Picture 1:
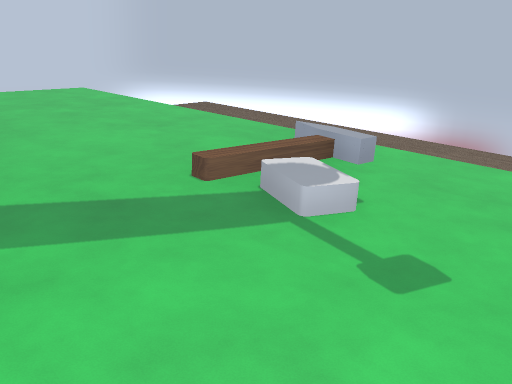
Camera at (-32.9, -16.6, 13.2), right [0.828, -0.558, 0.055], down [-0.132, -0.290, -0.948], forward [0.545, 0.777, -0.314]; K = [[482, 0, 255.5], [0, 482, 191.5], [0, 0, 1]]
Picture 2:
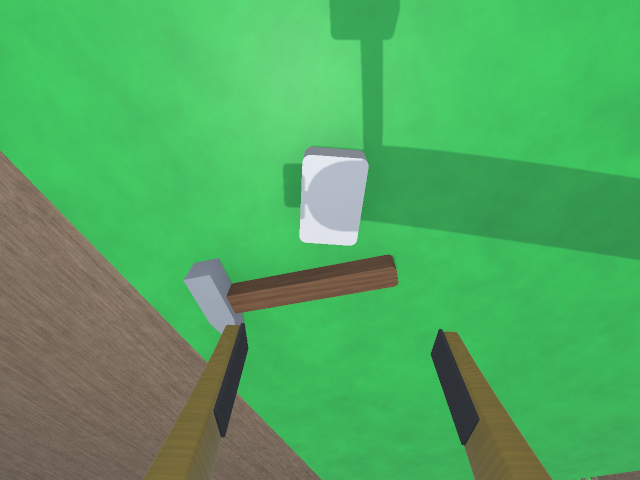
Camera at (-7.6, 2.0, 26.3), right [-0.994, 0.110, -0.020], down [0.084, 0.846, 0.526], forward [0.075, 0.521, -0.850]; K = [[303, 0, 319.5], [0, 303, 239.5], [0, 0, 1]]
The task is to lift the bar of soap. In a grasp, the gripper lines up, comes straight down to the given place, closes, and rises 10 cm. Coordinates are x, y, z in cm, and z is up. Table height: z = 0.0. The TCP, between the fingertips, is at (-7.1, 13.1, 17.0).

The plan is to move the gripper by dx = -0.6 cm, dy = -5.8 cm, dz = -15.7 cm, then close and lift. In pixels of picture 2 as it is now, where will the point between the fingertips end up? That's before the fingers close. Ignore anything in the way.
(335, 129)

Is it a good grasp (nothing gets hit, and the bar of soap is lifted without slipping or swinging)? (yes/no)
no

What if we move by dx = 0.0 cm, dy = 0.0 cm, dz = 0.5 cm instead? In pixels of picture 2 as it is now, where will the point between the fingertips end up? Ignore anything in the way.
(340, 347)

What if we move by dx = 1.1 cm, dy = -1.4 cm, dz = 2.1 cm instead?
(309, 360)
